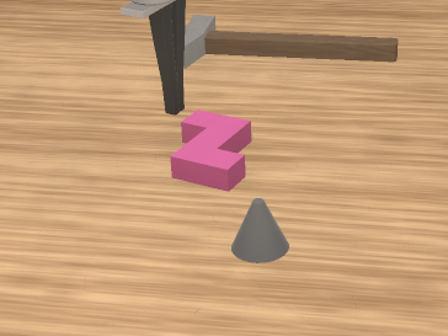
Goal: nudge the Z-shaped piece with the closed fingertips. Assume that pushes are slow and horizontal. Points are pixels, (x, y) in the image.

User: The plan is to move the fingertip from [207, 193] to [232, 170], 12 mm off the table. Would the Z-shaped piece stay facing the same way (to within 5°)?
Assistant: No.
